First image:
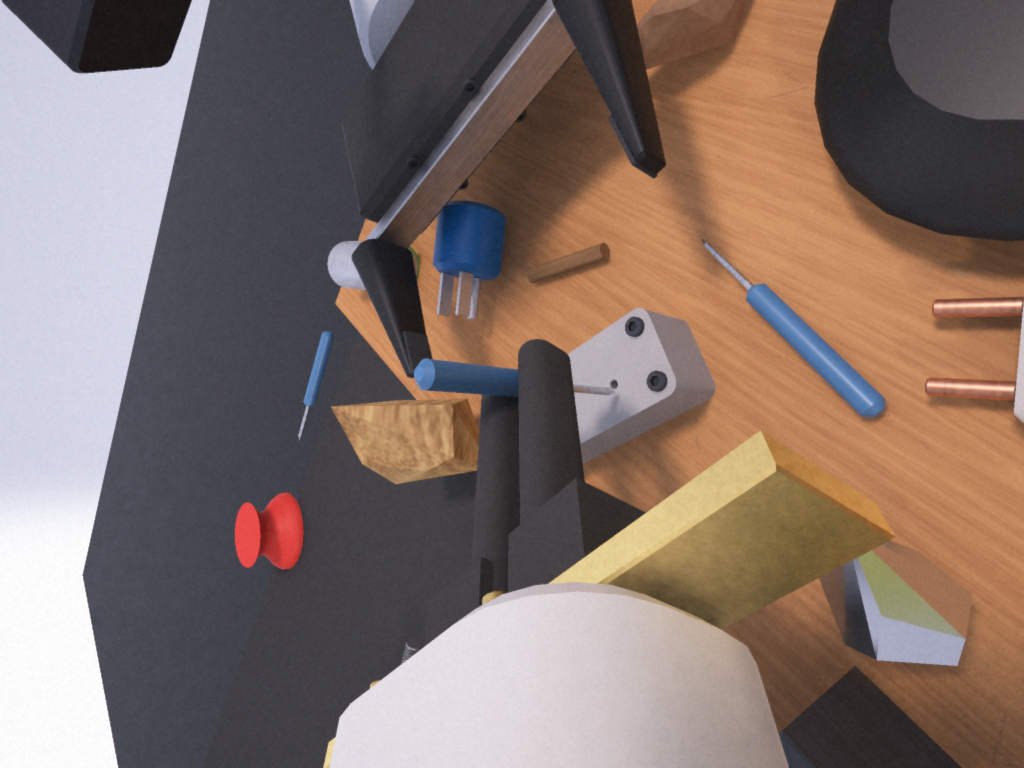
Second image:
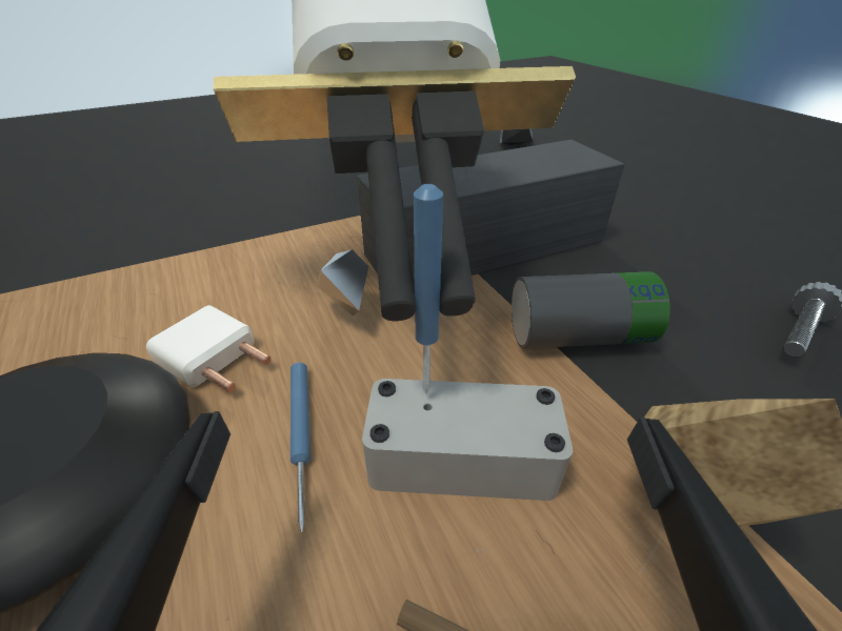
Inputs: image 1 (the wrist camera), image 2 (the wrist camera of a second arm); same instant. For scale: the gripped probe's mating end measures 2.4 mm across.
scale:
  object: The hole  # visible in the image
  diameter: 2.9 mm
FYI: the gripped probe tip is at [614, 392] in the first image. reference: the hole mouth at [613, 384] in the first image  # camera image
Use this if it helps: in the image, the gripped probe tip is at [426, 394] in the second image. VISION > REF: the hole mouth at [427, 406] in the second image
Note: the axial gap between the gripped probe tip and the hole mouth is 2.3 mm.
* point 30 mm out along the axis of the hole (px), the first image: [551, 377]
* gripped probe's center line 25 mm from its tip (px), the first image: [562, 387]
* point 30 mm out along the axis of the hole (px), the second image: [428, 341]
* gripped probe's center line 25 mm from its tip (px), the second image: [426, 341]
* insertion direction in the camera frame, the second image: [0.00, 0.78, 0.63]
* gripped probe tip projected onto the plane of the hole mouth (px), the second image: [426, 399]
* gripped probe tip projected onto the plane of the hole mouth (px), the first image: [618, 392]

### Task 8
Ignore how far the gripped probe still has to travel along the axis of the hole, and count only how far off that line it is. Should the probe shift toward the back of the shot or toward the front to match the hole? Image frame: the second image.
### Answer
Toward the front

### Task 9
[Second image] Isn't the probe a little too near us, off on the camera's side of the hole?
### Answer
No

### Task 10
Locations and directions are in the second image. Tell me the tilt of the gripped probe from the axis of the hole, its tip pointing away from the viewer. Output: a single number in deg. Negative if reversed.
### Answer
0.0

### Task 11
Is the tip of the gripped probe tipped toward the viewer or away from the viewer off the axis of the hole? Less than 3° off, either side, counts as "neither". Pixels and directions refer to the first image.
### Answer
neither
